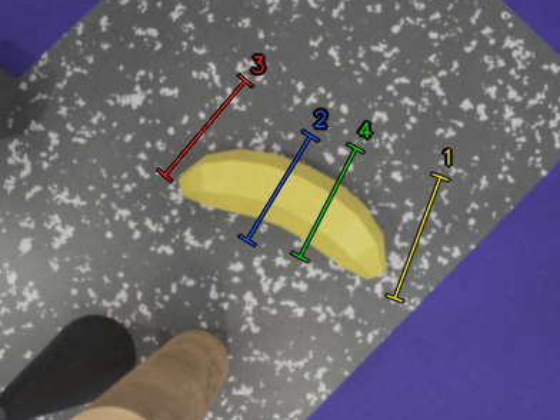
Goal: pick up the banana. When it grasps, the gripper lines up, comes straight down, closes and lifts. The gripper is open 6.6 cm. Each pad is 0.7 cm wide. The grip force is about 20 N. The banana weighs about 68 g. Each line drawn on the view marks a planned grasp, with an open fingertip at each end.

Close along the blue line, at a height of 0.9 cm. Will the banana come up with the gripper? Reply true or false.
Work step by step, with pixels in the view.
Open fingertips: (247, 240) and (310, 135)
Way in: clear.
The fingers overlap it by 2.2 cm from their tips.
Width at the pads: 3.6 cm
Once gripped, the pads press on it about 15° from head-on.
Weight: about 68 g
Center of mass: (290, 203), 1.1 cm horizontally from the middle of where it's gripped
The pads can hold that.
Answer: true
